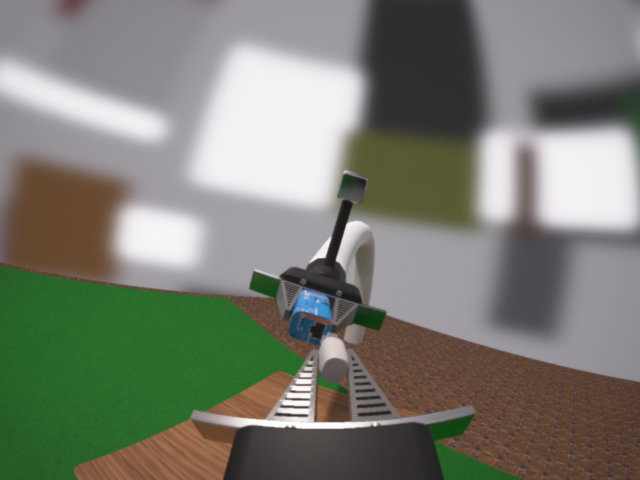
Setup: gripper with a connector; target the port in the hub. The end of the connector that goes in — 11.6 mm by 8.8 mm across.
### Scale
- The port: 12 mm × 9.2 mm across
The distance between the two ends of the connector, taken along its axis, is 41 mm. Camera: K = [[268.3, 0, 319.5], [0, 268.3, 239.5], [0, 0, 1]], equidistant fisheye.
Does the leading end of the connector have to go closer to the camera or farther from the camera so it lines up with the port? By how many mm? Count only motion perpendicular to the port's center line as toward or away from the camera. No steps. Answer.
4.6 mm closer
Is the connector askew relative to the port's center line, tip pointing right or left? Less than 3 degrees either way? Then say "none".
none
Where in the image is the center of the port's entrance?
[318, 330]
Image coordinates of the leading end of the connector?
[329, 340]
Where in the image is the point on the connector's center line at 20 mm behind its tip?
[331, 353]
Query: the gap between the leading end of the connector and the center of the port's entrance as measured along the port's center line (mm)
6.9
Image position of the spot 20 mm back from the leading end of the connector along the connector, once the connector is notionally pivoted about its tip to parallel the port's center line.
[331, 354]
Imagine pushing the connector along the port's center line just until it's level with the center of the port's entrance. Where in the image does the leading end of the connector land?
[329, 336]
